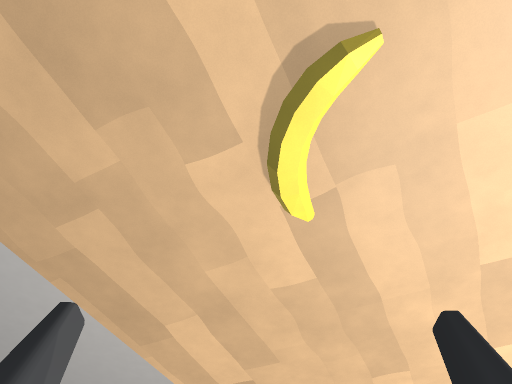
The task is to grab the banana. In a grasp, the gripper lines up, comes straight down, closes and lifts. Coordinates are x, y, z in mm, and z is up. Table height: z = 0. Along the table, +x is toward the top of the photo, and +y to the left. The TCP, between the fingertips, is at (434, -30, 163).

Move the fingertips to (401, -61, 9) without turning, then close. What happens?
It's held firmly, and lifts cleanly.
